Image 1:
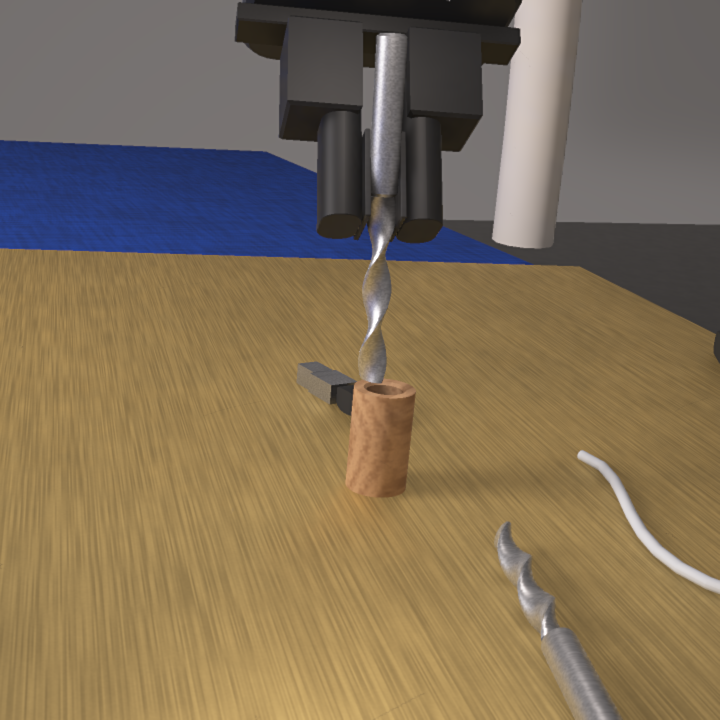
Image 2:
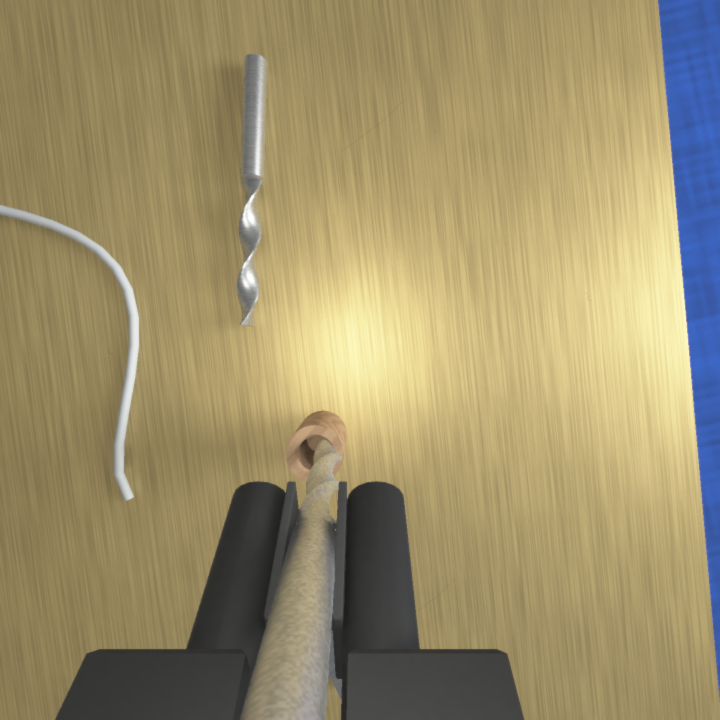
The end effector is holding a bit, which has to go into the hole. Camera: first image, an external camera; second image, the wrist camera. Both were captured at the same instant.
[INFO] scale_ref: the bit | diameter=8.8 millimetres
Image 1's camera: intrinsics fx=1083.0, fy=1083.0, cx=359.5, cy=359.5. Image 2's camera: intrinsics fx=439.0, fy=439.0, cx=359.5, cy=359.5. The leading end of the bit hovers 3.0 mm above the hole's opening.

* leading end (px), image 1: (371, 380)
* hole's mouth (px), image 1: (385, 388)
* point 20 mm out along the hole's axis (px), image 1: (391, 325)
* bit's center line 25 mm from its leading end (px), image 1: (376, 299)
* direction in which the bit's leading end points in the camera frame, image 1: [-0.06, 0.97, 0.24]
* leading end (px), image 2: (328, 451)
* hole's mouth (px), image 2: (314, 454)
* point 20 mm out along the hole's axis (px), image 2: (307, 471)
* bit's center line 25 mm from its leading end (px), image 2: (324, 479)
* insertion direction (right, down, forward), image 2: [0.00, -0.03, 1.00]
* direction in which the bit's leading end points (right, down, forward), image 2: [-0.02, -0.09, 1.00]
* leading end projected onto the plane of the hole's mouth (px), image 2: (329, 449)
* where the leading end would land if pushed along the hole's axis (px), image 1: (370, 389)
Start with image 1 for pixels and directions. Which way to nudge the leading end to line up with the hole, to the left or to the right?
right
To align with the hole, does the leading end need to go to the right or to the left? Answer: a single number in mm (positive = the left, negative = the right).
-4.5
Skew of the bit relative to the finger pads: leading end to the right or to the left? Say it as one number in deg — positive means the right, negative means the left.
1
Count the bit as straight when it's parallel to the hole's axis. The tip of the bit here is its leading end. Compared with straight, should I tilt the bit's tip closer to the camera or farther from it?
Farther from the camera.
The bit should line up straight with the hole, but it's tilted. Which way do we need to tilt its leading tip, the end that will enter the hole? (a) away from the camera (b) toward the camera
a
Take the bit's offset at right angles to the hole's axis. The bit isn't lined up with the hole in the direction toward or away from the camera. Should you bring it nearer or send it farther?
Farther
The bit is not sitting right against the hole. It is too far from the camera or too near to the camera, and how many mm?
Too near to the camera, by 2.6 mm.
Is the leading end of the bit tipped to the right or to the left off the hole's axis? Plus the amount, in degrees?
right, 2 degrees
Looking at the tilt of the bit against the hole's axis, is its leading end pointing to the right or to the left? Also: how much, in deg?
right, 2 degrees
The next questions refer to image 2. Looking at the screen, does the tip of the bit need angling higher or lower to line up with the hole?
Lower
